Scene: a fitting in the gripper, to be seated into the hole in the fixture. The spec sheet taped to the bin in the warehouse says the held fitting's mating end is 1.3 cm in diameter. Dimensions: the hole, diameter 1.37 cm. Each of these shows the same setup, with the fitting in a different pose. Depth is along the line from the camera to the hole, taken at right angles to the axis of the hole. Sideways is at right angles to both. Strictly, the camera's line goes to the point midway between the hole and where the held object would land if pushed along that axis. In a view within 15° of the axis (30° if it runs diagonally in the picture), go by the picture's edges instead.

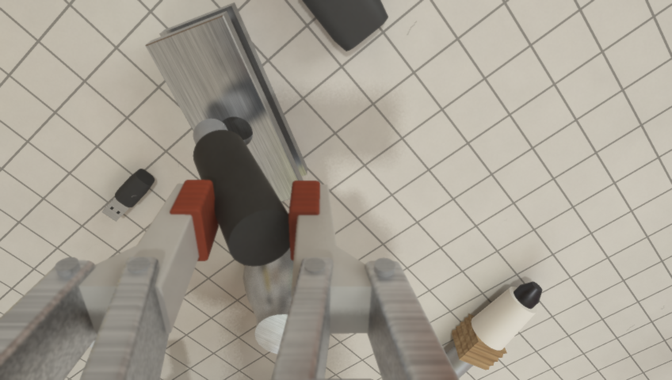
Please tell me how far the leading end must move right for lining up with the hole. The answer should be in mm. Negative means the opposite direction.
8.6

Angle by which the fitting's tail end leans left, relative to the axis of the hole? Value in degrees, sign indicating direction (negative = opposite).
-21

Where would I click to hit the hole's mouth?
(235, 132)

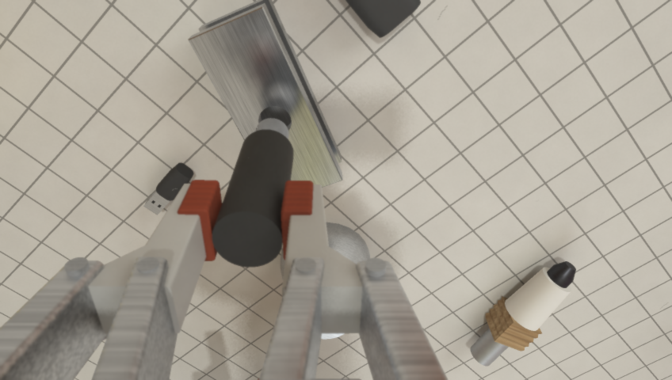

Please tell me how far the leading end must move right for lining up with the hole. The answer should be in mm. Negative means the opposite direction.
0.0

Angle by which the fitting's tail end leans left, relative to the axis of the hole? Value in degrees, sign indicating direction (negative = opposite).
0

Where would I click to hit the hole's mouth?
(275, 121)

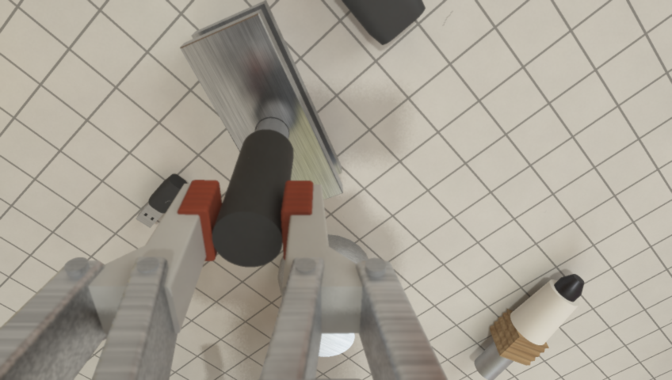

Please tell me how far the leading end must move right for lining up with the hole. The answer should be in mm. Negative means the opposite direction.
-0.1

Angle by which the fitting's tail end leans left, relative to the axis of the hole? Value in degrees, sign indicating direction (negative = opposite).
0

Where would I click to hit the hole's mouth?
(272, 133)

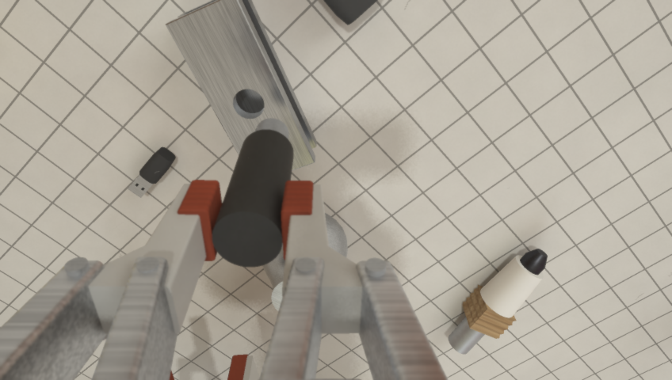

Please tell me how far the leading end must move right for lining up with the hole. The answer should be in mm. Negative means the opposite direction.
-13.1

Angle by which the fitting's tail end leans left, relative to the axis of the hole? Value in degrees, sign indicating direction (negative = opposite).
-2

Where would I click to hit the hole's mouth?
(248, 104)

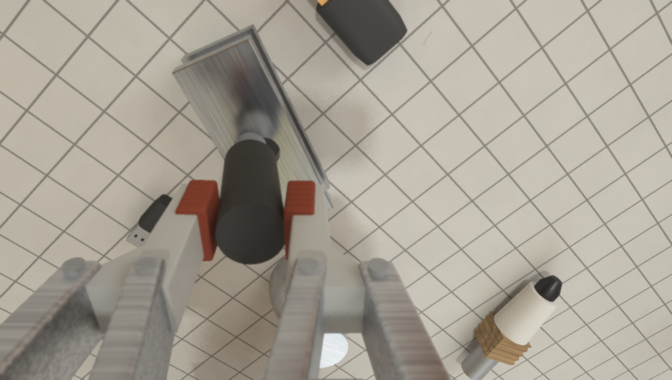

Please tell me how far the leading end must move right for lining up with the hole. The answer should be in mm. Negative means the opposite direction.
5.3

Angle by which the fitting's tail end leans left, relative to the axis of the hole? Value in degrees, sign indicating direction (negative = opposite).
-3

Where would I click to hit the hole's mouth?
(263, 152)
